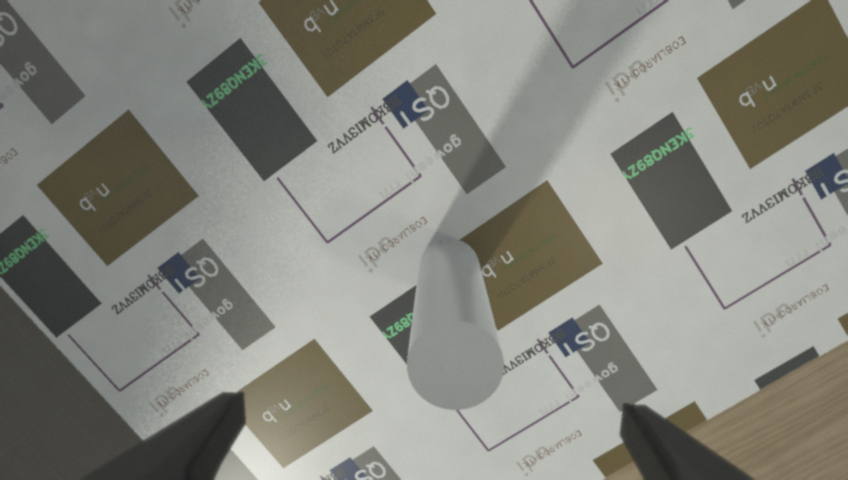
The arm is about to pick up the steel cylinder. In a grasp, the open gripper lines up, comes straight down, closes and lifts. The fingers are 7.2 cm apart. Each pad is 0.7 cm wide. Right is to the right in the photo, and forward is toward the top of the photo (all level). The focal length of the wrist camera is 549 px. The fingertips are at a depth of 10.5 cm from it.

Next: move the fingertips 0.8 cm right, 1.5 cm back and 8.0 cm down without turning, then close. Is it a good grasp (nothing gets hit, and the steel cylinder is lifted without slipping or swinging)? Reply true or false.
false
